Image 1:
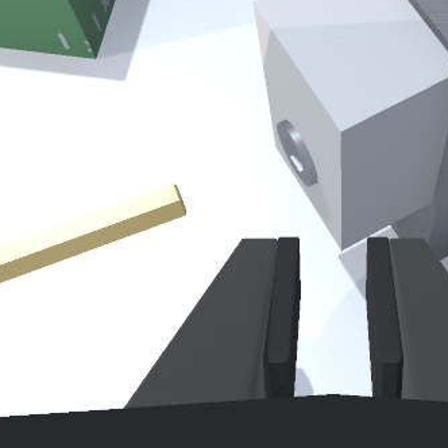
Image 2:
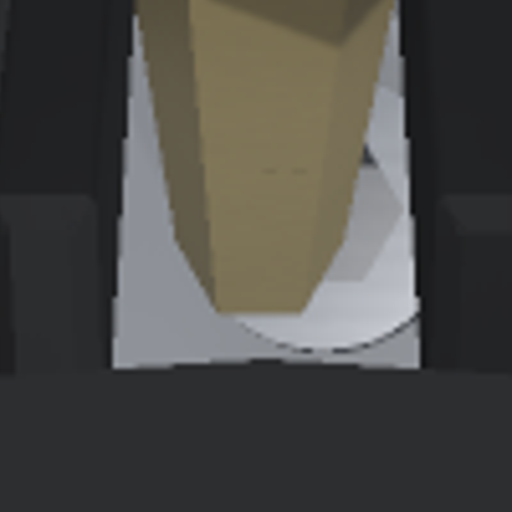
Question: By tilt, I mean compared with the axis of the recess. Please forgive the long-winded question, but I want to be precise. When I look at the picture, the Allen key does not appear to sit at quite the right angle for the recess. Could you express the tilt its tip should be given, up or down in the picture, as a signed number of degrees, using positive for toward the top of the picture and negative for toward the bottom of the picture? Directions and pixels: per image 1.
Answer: +7°

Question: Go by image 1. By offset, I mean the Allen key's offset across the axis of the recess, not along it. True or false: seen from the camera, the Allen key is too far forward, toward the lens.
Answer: True

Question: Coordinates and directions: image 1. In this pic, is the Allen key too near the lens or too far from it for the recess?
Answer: Too near

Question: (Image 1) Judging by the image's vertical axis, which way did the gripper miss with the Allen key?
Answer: Up

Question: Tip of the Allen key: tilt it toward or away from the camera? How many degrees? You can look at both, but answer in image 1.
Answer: Away, 4°
